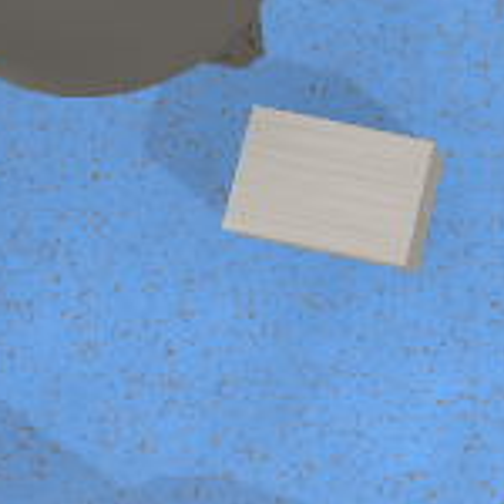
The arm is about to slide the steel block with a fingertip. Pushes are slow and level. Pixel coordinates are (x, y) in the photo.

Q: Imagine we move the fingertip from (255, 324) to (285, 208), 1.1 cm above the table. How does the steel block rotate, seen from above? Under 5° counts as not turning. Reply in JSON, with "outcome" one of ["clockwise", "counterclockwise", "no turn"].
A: {"outcome": "clockwise"}
